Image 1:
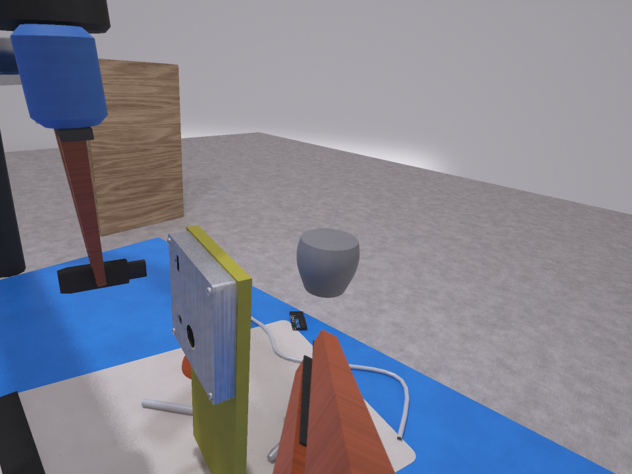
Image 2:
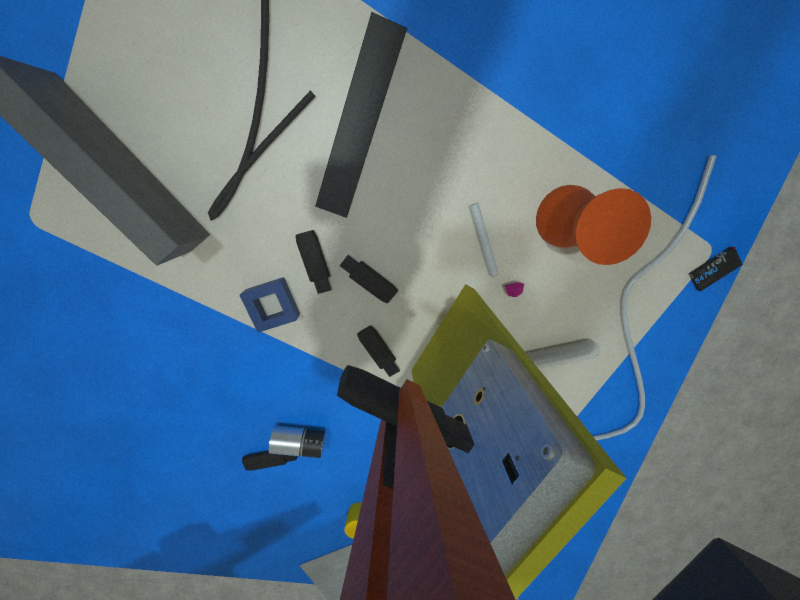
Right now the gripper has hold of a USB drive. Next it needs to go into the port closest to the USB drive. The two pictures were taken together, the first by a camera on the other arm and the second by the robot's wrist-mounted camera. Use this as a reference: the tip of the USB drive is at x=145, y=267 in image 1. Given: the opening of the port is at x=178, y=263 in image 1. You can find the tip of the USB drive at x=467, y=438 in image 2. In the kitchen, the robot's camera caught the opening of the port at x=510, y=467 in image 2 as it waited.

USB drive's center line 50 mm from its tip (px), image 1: x=65, y=281
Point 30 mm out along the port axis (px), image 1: x=135, y=270
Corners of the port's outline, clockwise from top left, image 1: x=176, y=254, x=178, y=256, x=179, y=272, x=177, y=269
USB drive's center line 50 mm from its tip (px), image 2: x=352, y=384
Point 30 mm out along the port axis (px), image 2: x=446, y=440
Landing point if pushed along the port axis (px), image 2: x=514, y=459
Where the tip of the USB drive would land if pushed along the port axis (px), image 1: x=176, y=262
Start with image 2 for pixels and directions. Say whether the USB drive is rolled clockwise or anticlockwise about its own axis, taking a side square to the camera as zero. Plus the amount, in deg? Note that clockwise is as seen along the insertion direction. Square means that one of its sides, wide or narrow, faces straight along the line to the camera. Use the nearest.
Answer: Clockwise, 29 degrees
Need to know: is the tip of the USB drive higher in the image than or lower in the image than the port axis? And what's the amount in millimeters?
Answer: Higher, 3.6 mm
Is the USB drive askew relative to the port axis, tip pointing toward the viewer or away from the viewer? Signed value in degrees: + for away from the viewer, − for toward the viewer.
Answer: 1
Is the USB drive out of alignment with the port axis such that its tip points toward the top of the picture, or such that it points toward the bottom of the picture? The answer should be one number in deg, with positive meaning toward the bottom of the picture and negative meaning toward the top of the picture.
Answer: 1
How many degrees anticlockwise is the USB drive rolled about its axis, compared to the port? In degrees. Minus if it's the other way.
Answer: 1
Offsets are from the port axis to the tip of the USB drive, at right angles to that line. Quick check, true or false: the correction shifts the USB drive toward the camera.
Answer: False
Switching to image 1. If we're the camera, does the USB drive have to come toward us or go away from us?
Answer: toward us
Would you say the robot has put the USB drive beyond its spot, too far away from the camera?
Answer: Yes
